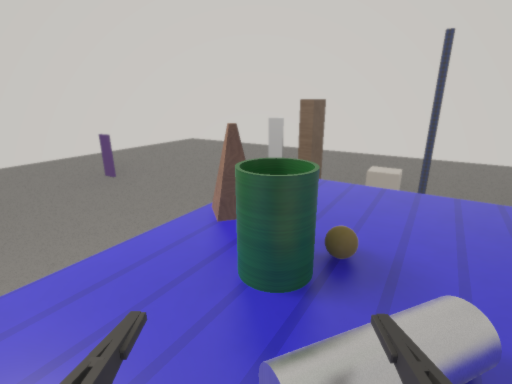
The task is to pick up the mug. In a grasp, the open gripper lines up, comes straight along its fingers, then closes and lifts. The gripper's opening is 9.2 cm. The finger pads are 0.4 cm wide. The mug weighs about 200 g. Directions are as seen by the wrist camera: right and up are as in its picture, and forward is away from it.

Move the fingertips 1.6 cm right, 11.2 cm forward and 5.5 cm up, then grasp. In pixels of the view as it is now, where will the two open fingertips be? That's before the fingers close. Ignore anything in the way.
(219, 187) and (335, 187)

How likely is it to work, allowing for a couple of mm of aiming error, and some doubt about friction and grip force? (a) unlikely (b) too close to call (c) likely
b

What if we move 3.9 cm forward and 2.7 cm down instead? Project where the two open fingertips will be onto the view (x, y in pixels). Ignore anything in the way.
(173, 335) and (342, 337)

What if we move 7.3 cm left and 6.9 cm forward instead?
(74, 270) and (215, 271)

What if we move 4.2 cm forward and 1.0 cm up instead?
(175, 264) and (340, 266)

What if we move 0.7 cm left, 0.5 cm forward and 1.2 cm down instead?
(136, 336) and (349, 339)
